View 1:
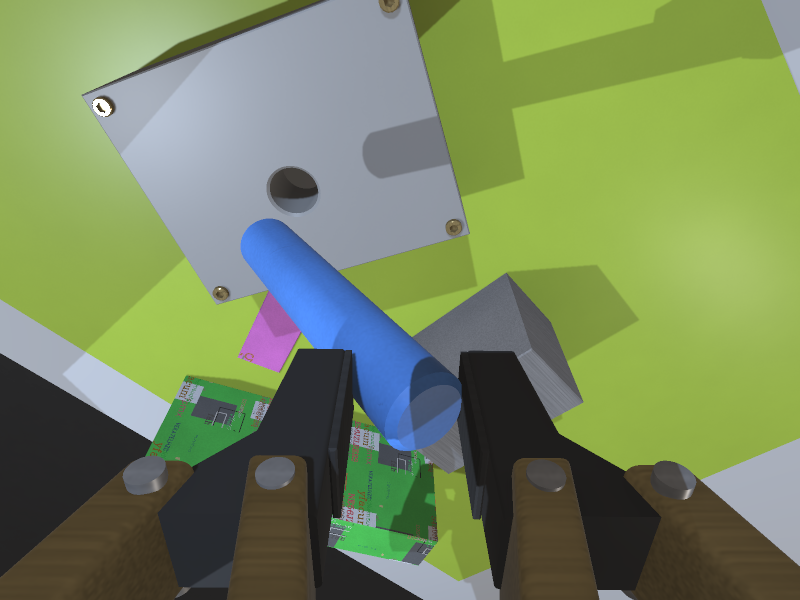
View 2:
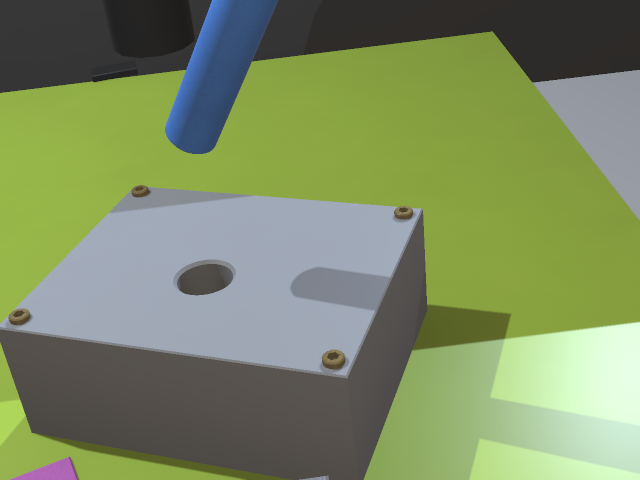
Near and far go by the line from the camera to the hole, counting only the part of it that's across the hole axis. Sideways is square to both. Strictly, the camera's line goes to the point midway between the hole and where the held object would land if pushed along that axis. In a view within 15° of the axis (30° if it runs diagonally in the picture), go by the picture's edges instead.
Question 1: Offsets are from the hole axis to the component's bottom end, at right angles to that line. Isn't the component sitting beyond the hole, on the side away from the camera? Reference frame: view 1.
No
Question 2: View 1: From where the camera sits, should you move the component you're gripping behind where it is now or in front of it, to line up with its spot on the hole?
Behind
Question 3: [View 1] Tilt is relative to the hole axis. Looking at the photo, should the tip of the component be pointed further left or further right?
It should be pointed further right.
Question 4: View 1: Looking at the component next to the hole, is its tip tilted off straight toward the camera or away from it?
Its tip is tilted off away from the camera.
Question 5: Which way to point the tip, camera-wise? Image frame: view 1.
Toward the camera.
